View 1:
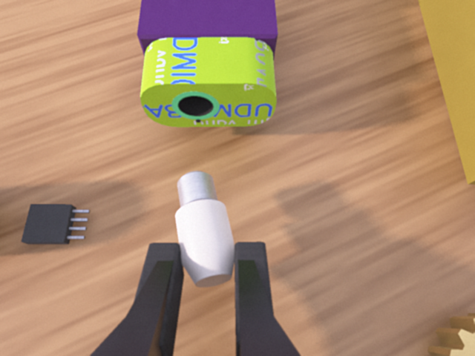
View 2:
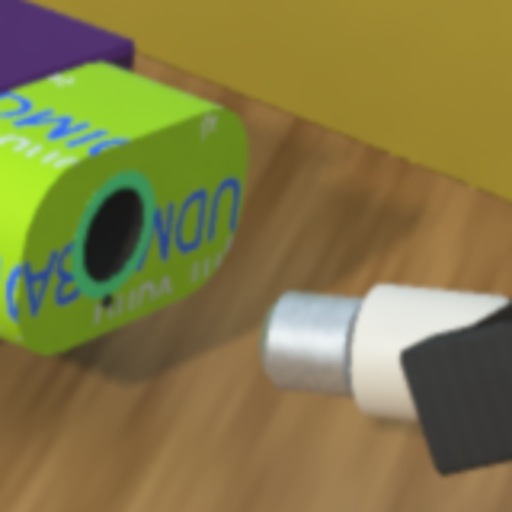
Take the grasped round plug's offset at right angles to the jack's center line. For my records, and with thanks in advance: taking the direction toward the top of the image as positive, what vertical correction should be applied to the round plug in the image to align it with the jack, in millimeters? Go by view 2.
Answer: +4.6 mm
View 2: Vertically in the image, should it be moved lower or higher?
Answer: Higher
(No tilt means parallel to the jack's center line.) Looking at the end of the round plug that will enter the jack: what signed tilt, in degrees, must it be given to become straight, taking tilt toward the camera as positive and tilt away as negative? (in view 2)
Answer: -5.4°
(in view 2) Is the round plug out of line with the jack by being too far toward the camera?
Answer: No
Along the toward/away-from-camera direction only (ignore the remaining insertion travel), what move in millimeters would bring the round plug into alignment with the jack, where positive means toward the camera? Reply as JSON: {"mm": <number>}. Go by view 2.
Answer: {"mm": 2.2}
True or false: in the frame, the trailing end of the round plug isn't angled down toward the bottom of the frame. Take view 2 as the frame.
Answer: True
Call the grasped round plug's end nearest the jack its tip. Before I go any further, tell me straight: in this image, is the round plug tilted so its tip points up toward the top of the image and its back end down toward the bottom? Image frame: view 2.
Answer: No
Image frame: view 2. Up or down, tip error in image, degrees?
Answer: Down 14.7°
